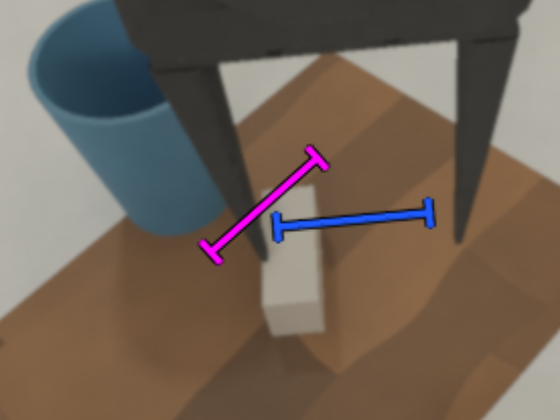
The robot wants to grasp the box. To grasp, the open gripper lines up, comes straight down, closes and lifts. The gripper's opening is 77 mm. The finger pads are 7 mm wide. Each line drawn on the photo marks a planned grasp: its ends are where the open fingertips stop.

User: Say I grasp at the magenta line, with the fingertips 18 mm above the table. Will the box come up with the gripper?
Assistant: No.
